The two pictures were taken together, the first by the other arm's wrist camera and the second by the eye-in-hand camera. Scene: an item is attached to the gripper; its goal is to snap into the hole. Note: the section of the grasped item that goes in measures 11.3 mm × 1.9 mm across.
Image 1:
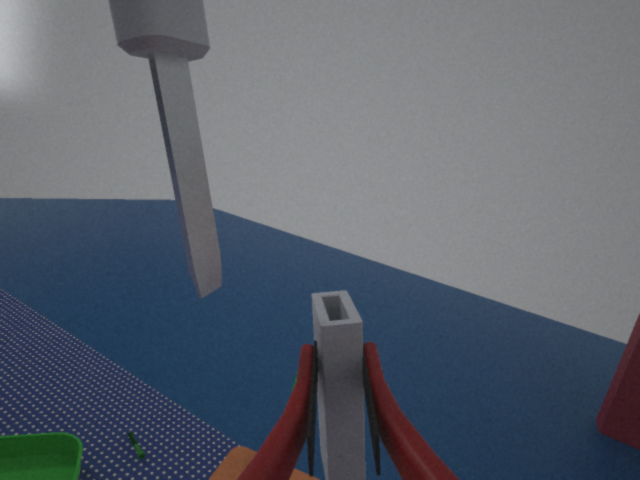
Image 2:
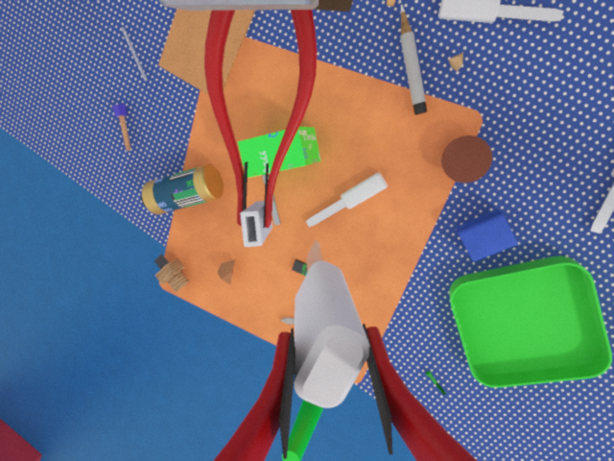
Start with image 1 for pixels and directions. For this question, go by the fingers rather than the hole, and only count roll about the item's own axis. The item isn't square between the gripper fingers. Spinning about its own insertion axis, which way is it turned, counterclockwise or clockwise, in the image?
clockwise
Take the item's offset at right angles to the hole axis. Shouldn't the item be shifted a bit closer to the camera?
Yes
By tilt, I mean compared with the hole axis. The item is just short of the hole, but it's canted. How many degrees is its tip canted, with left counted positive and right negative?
-3°
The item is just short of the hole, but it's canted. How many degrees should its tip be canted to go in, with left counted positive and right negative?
+3°
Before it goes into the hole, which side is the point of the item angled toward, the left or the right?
It's angled toward the right.
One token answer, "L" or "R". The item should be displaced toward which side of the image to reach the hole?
R
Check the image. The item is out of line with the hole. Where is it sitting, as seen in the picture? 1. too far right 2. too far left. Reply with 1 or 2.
2
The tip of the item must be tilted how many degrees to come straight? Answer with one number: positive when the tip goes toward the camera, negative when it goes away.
-2°
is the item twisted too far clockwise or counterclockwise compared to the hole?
clockwise
